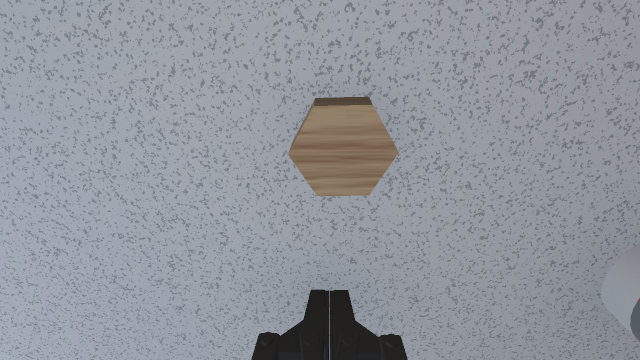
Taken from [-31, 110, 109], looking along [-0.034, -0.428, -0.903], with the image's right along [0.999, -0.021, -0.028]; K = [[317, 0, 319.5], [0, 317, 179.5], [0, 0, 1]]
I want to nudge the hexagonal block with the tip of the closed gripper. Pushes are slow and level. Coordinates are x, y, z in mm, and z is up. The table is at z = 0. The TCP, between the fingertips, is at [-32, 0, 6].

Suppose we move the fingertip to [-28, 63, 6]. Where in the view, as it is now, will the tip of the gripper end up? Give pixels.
[339, 174]

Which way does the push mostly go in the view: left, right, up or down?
up

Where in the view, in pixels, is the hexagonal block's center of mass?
[342, 146]

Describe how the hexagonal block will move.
It slides along with almost no turn.

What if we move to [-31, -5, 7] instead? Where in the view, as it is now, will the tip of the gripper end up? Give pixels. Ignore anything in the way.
[331, 314]
